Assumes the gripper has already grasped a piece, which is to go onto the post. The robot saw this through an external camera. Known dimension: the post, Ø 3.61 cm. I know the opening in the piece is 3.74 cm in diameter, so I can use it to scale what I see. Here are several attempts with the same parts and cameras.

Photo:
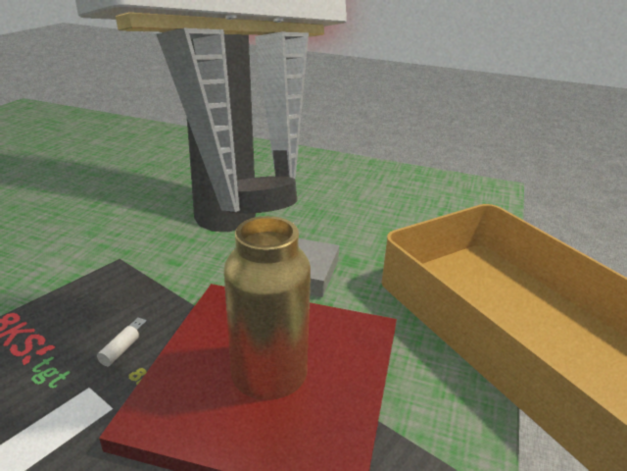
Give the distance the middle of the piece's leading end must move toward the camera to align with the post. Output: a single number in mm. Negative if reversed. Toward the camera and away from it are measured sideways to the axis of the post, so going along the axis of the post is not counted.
+2.9
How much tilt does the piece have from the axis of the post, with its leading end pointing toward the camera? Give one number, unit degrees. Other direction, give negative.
+16
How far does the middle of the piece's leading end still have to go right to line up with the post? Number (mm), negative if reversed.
+3.3
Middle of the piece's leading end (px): [260, 204]

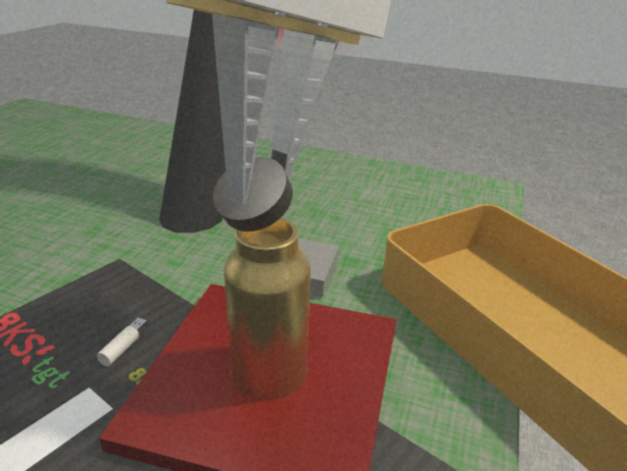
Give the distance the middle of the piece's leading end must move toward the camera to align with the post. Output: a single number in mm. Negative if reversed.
-0.1
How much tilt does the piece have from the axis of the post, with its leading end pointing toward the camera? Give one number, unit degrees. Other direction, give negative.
-24
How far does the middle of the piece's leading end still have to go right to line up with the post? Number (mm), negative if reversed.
+5.0
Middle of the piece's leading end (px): [257, 200]

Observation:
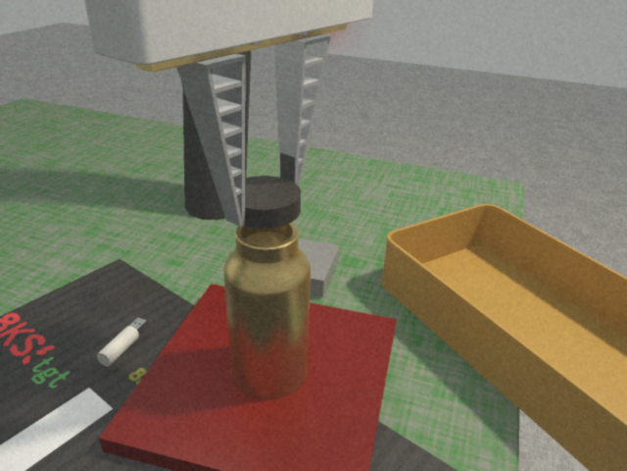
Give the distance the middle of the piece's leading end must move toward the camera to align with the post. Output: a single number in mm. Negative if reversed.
+4.5
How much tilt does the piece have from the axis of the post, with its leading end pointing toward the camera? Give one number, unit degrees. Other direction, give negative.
0
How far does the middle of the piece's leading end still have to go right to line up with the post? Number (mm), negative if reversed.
+1.4
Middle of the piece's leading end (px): [264, 210]

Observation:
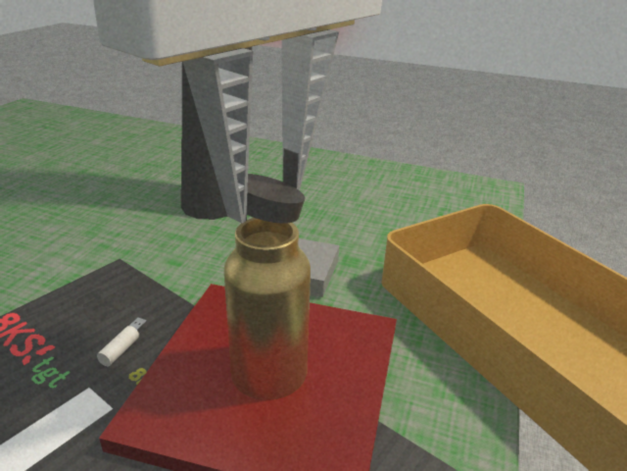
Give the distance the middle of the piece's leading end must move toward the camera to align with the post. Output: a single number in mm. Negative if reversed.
+1.6
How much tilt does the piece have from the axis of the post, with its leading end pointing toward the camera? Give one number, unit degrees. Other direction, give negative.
+9
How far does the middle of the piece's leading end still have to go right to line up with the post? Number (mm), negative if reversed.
+1.7
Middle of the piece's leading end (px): [263, 207]

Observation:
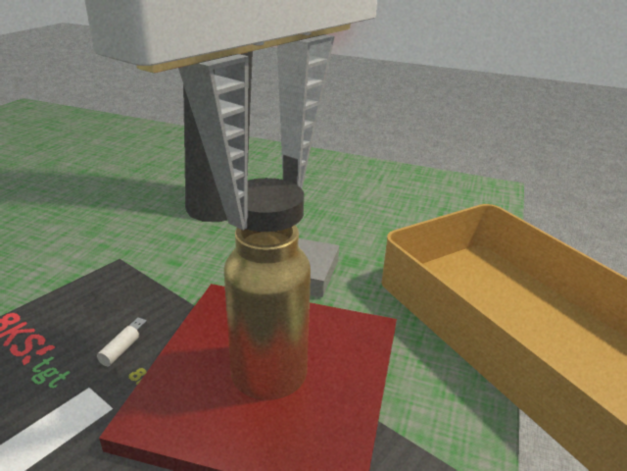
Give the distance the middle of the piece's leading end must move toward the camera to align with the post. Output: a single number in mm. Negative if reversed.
0.0
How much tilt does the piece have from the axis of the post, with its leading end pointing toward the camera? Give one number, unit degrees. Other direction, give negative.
0
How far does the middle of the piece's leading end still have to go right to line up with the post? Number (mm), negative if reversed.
0.0
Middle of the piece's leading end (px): [266, 213]

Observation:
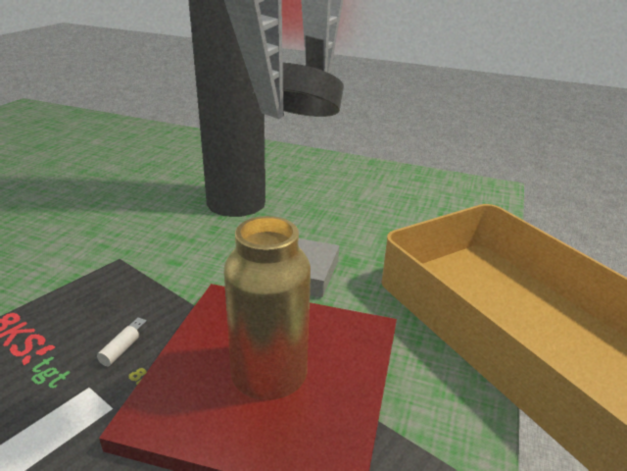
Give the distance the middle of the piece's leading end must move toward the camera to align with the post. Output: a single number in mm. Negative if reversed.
-12.2
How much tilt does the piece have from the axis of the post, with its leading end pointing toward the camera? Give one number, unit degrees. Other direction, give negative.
+32
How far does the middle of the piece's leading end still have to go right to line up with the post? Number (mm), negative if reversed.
-15.2
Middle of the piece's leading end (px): [296, 103]

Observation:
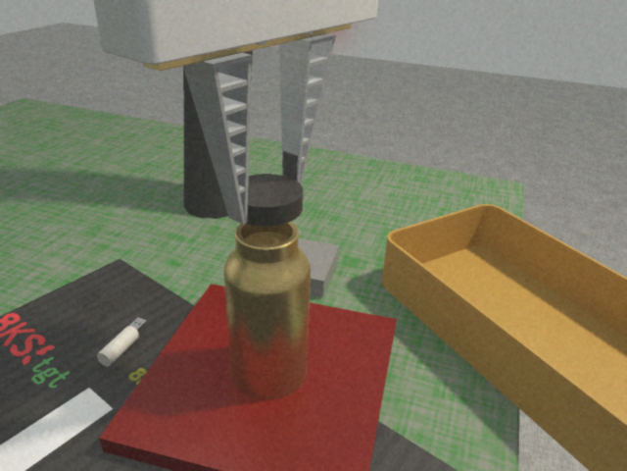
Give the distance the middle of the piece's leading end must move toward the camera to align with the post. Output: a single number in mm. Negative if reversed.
+6.1
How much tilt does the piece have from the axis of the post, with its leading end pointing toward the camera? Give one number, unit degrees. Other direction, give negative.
0
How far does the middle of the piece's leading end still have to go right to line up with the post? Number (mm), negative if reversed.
+0.1
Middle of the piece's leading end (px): [266, 208]

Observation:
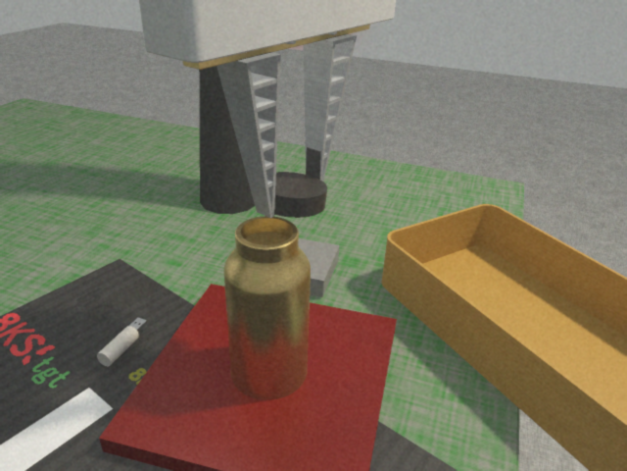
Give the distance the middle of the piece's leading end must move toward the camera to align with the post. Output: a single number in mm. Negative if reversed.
+16.8
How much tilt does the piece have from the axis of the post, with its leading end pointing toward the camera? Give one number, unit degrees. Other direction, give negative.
+5
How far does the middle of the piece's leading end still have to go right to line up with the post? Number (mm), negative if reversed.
-13.6
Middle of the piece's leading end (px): [290, 203]
